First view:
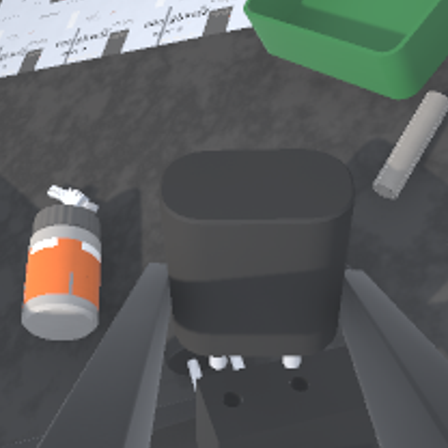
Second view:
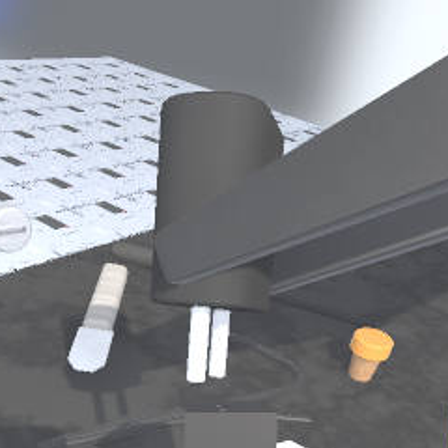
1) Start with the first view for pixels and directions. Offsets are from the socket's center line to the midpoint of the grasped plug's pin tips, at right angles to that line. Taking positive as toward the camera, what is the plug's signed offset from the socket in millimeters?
-2.9 mm

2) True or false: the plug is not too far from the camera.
False

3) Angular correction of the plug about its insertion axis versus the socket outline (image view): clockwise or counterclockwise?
counterclockwise

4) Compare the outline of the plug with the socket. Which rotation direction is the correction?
Counterclockwise

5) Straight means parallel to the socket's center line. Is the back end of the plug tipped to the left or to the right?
left

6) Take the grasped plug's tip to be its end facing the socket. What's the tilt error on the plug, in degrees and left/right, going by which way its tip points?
2° right

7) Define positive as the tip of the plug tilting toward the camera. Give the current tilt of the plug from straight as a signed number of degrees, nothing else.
-5

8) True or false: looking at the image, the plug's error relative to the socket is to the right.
False

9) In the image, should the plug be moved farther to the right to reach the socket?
Yes

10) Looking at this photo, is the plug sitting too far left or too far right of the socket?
It's sitting too far left.
